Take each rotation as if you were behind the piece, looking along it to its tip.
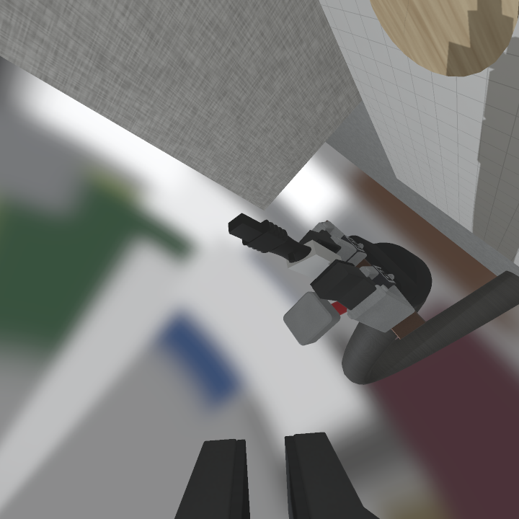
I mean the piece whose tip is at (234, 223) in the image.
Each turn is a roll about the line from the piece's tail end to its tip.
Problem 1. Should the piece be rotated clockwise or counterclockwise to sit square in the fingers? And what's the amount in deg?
20.3° clockwise
